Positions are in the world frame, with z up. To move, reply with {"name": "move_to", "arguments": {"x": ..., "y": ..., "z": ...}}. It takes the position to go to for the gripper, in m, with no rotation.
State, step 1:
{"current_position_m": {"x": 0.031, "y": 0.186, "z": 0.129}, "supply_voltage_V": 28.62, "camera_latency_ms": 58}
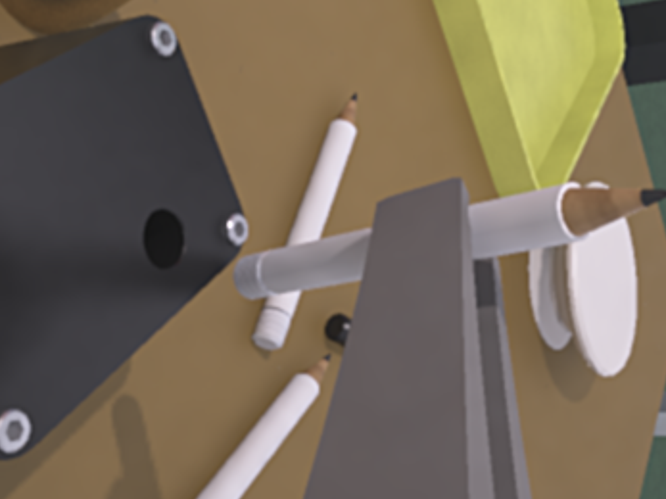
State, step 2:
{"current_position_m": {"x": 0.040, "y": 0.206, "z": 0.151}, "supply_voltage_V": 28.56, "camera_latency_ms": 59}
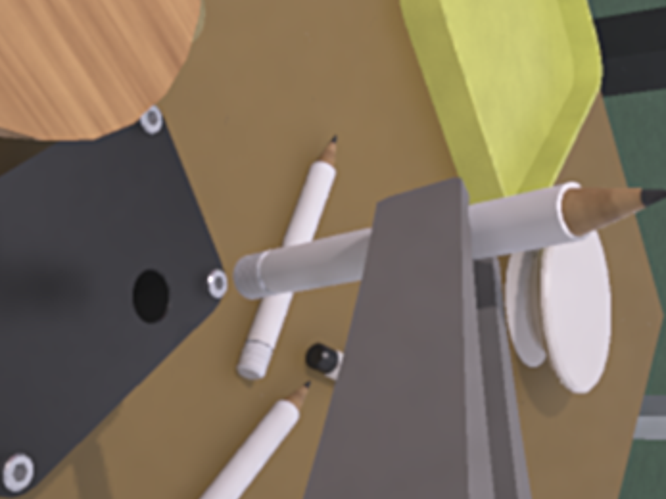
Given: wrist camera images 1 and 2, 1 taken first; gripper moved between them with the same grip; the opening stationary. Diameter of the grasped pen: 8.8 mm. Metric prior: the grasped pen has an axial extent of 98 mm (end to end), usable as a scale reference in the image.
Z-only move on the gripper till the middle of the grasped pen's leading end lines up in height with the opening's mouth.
{"name": "move_to", "arguments": {"x": 0.040, "y": 0.206, "z": 0.127}}

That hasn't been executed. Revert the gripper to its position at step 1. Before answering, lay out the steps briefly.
Now at {"x": 0.040, "y": 0.206, "z": 0.151}
Move by {"x": -0.009, "y": -0.020, "z": -0.022}
x: 0.040 - 0.009 = 0.031
y: 0.206 - 0.020 = 0.186
z: 0.151 - 0.022 = 0.129
=> {"name": "move_to", "arguments": {"x": 0.031, "y": 0.186, "z": 0.129}}

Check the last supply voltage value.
28.56 V

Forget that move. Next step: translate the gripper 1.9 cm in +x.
{"name": "move_to", "arguments": {"x": 0.059, "y": 0.206, "z": 0.151}}
